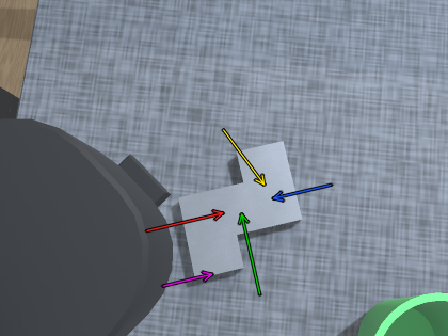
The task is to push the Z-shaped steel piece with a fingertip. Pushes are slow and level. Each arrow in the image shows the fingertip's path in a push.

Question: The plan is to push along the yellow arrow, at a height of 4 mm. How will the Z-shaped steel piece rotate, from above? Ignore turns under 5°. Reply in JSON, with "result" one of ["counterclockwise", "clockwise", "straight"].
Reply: {"result": "clockwise"}
